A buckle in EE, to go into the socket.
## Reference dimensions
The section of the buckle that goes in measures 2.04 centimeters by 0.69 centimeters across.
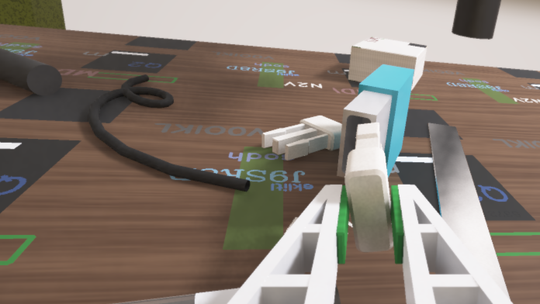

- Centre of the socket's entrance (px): [356, 146]
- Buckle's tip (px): [371, 149]
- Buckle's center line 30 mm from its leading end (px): [370, 196]
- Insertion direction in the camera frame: [0.23, -0.36, 0.91]
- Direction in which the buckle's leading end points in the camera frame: [0.01, -0.43, 0.90]
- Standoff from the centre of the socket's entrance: 2.4 mm
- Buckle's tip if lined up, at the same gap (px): [354, 149]
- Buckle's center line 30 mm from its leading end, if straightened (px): [346, 188]
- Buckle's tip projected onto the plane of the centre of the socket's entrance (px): [373, 146]

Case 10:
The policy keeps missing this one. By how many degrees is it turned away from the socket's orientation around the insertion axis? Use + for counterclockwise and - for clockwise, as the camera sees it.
14°

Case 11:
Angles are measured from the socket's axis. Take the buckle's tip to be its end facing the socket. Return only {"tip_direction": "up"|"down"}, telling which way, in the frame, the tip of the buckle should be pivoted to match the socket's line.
{"tip_direction": "down"}

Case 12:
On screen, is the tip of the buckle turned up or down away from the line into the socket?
up

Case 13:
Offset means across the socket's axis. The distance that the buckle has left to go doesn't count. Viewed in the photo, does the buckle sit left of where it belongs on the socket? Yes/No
No

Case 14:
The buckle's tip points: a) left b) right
a

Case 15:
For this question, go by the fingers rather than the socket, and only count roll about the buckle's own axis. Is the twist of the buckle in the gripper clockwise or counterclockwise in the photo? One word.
counterclockwise

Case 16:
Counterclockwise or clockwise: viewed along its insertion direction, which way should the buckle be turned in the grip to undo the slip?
It should be turned clockwise in the grip.
